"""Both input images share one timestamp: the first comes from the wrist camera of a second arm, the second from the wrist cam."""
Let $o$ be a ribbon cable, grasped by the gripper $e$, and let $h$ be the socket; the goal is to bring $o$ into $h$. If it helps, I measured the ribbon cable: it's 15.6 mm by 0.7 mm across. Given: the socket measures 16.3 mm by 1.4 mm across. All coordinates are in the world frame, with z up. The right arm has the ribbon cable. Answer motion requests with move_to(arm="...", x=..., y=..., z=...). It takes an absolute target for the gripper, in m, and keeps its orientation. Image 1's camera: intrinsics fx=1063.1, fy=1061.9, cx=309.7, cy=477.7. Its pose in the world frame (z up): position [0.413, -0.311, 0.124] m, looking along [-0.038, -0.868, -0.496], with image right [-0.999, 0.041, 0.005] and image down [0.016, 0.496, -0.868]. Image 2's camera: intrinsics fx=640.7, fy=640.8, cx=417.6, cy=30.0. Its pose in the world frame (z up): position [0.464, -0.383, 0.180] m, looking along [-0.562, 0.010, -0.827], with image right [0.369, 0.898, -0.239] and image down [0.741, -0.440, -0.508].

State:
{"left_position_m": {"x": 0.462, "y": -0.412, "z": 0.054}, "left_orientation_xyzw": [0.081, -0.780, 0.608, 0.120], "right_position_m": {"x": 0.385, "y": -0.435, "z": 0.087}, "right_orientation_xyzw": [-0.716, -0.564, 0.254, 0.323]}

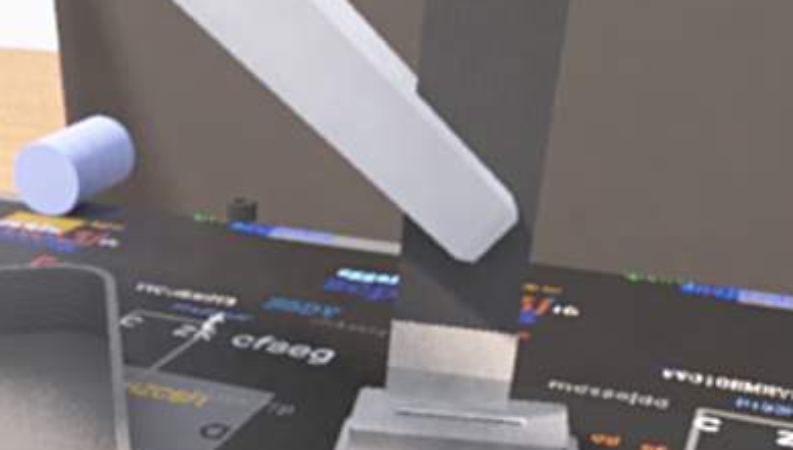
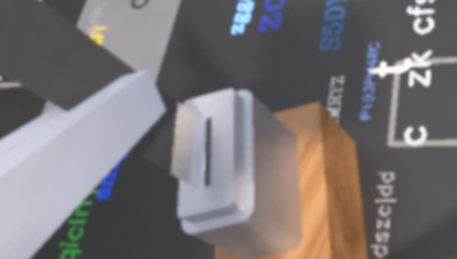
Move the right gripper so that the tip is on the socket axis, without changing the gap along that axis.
move_to(arm="right", x=0.383, y=-0.435, z=0.087)
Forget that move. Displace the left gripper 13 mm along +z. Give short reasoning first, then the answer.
Now at {"x": 0.462, "y": -0.412, "z": 0.054}
Move by {"x": 0.000, "y": 0.000, "z": 0.013}
x: 0.462 + 0.000 = 0.462
y: -0.412 + 0.000 = -0.412
z: 0.054 + 0.013 = 0.067
Answer: move_to(arm="left", x=0.462, y=-0.412, z=0.067)
